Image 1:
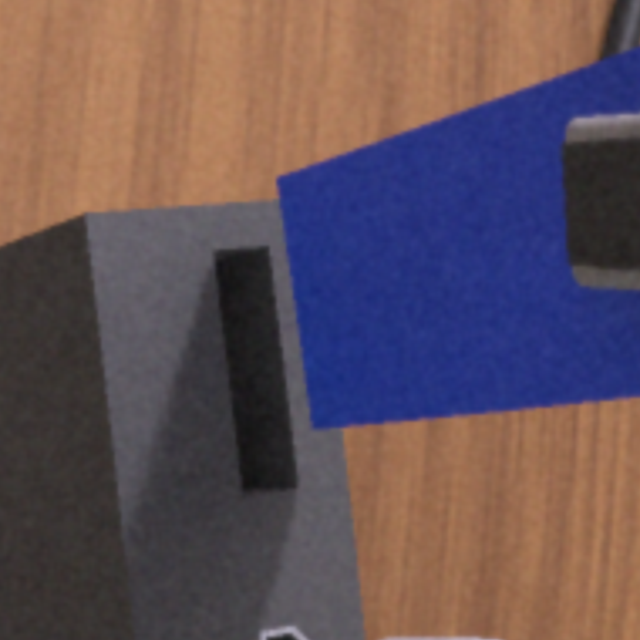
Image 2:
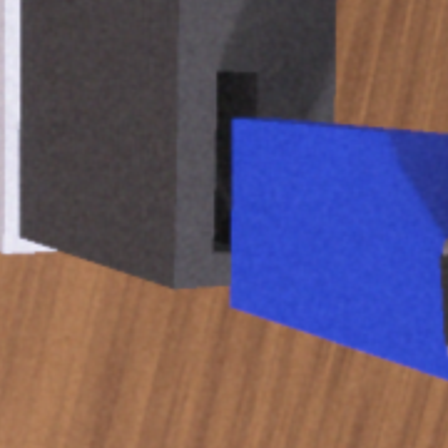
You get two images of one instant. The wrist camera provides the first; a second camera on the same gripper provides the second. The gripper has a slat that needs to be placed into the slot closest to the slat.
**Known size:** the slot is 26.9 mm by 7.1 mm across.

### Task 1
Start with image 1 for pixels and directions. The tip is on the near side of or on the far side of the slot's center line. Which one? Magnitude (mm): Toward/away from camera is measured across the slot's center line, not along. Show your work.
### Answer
Image 1: tip at (320, 300), slot at (256, 370)
Image 2: tip at (251, 212), slot at (235, 162)
Let g be the gap along the axis, d the offset away from image 1's camera, and s the offset downward in image 1
s ≈ -6.1 mm
In image 1 it looks 7.8 mm out along the axis: 0.5 g + 0.87 d + 0.03 s = 7.8
In image 2 it looks 3.2 mm out along the axis: 0.53 g - 0.83 d - 0.16 s = 3.2
Solving: g = 9.8 mm, d = 3.6 mm
=> far side, 3.6 mm
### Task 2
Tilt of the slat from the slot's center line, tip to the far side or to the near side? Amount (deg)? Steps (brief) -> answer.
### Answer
Tip at (320, 300)
30 mm back along its center line: (492, 261)
If it were straight, that would be at (492, 261)
The difference has a component of 0.0 px to the far side
At about 8.66 px/mm, that's 0.0 / 8.66 = 0.0 mm
Its tail end leans asin(0.0 / 30) = 0° that way
=> 0 degrees
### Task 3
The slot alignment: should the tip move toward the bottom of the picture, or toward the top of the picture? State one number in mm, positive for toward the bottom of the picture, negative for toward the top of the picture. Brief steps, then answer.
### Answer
Tip at (320, 300), slot at (256, 370)
Gap along the axis ≈ 9.7 mm
Pushed straight in, it lands at (274, 310)
Its miss has a component of 56.1 px toward the top of the picture
Scale that way ≈ 9.15 px/mm
Offset = 56.1 / 9.15 = 6.1 mm
=> 6.1
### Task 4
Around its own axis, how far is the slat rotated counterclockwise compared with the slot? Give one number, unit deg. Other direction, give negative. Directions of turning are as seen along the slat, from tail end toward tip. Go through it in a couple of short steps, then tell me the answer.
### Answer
Across its tip, its midline runs from (301, 175) to (338, 425)
Matched to the slot, that would run from (303, 175) to (336, 426)
So it's rolled about 1° counterclockwise
=> 1
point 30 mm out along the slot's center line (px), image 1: (412, 345)
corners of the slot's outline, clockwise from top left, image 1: (212, 250), (268, 245), (299, 488), (242, 498)
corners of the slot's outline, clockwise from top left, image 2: (216, 71), (257, 72), (253, 251), (212, 253)
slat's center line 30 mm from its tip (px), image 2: (382, 239)
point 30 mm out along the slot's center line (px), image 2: (357, 179)
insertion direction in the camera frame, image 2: [-0.35, -0.15, 0.93]
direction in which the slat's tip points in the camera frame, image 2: [-0.35, -0.15, 0.93]
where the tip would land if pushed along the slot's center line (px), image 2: (216, 205)
